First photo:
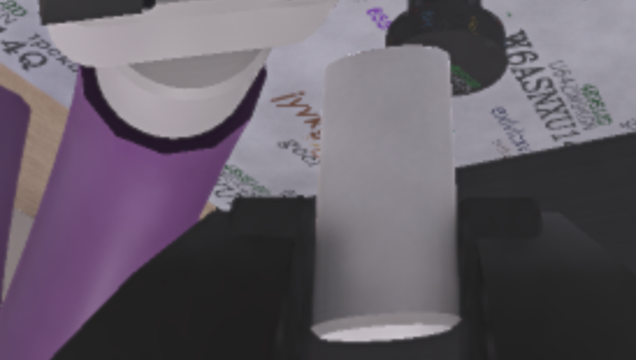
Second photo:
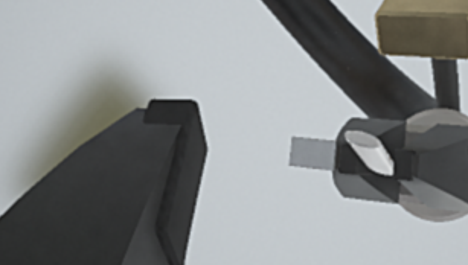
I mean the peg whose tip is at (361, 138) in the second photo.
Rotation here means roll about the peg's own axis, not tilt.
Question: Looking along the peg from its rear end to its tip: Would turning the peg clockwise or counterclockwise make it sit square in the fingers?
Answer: clockwise

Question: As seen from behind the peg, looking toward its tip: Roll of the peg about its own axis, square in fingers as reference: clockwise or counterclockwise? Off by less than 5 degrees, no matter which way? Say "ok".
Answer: counterclockwise

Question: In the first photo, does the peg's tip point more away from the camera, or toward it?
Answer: away

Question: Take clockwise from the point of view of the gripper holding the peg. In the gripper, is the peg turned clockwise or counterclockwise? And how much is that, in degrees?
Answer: 13 degrees counterclockwise

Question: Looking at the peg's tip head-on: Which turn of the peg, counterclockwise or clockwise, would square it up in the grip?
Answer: counterclockwise
